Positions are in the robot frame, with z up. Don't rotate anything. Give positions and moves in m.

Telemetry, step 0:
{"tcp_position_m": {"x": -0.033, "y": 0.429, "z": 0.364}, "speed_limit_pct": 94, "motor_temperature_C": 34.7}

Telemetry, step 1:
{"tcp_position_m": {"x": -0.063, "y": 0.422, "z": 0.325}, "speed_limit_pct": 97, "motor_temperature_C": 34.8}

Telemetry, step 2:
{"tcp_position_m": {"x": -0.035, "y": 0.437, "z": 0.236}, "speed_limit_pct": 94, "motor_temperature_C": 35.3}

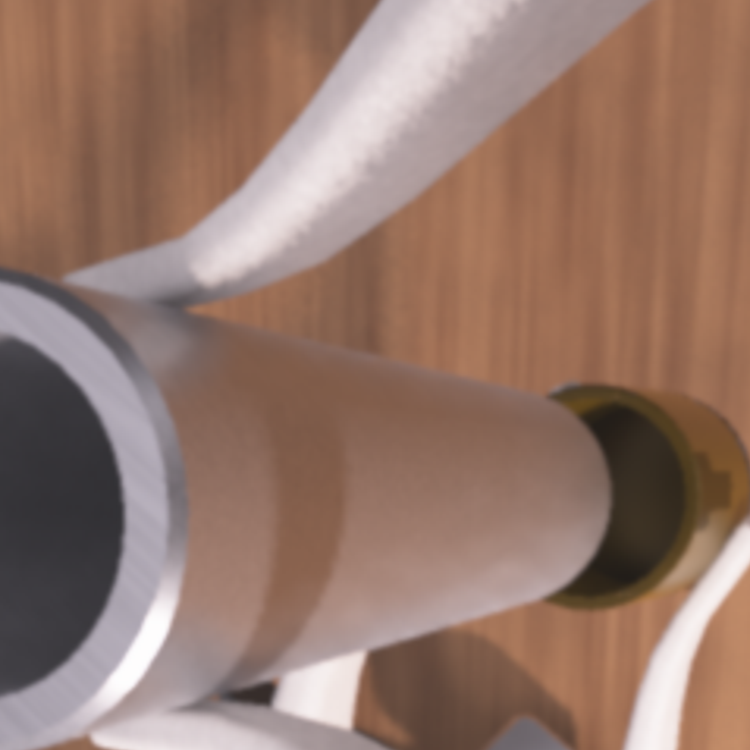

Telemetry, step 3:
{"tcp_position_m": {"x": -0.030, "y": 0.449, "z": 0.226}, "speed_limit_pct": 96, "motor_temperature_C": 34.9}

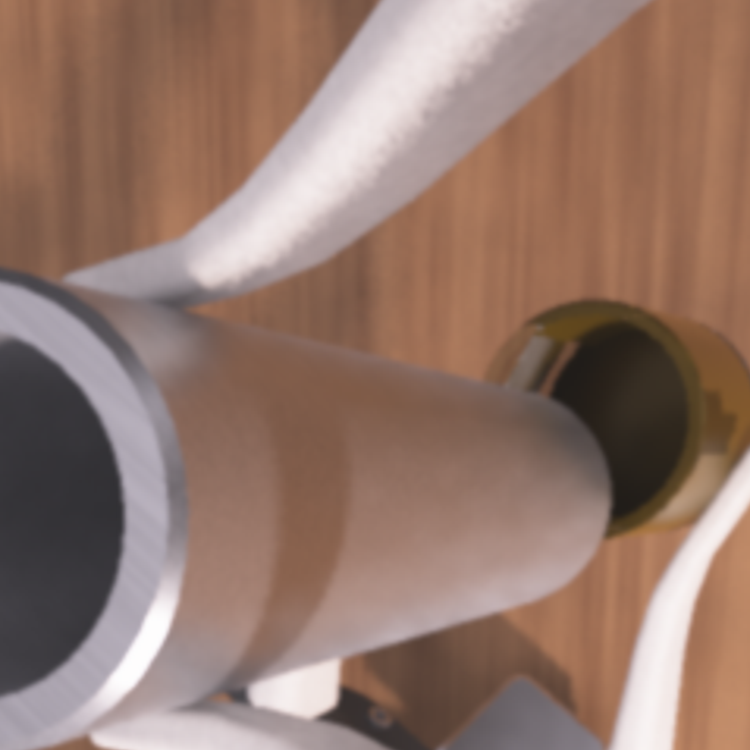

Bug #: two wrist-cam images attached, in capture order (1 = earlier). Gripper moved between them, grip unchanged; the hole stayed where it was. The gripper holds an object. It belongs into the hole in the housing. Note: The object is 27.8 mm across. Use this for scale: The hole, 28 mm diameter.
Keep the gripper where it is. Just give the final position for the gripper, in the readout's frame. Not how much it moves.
{"x": -0.030, "y": 0.449, "z": 0.226}

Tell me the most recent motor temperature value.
34.9 C
